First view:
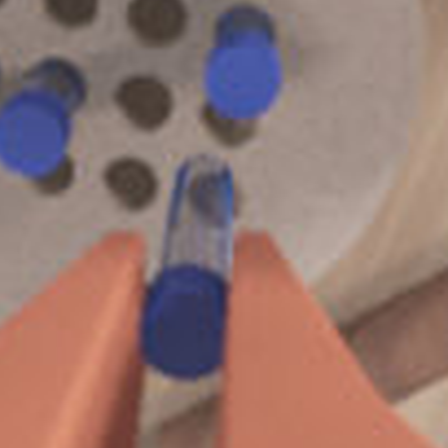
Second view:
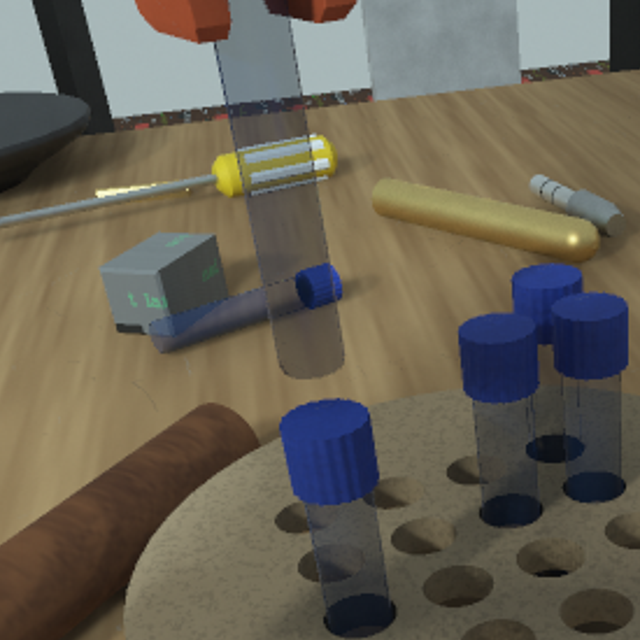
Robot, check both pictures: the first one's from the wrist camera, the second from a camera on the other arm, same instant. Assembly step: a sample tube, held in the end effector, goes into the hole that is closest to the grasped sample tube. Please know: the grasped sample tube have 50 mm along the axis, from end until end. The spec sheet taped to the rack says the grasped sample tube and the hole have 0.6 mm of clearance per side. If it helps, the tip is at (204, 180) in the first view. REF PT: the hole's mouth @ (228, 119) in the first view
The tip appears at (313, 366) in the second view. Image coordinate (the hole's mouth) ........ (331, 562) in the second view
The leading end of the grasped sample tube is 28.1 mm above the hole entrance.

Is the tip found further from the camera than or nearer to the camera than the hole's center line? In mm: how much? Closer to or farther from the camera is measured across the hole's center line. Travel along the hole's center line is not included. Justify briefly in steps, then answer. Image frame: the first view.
The first view: tip at (204, 180), hole at (228, 119)
The second view: tip at (313, 366), hole at (331, 562)
Let g be the gap along the axis, d the offset away from the first view's camera, and s the offset to the right in the first view
s ≈ -2.6 mm
In the first view it looks 8.4 mm out along the axis: 0.28 g + 0.96 d + 0.02 s = 8.4
In the second view it looks 24.1 mm out along the axis: 0.83 g + 0.54 d - 0.14 s = 24.1
Solving: g = 28.2 mm, d = 0.6 mm
Answer: Further, 0.6 mm
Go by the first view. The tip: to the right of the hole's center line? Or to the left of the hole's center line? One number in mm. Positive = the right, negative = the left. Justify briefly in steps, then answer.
Tip at (204, 180), hole at (228, 119)
Gap along the axis ≈ 28.1 mm
Pushed straight in, it lands at (211, 122)
Its miss has a component of 16.9 px to the left
Scale that way ≈ 6.51 px/mm
Offset = 16.9 / 6.51 = 2.6 mm
Answer: -2.6
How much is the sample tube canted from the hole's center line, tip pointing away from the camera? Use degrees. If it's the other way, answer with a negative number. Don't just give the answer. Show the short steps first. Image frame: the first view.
If it were straight, the sample tube would be seen about 19° from end-on
It's seen about 19° from end-on
Its rear end leans 19 - 19 = 0°
Answer: 0
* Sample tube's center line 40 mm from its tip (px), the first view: (190, 299)
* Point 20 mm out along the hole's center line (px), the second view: (306, 432)
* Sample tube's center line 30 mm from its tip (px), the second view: (266, 108)
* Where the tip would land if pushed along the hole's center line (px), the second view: (347, 554)
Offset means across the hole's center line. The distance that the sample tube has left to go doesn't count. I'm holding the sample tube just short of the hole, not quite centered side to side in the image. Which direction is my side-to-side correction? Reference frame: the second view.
Leftward.
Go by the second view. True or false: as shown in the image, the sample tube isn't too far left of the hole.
True
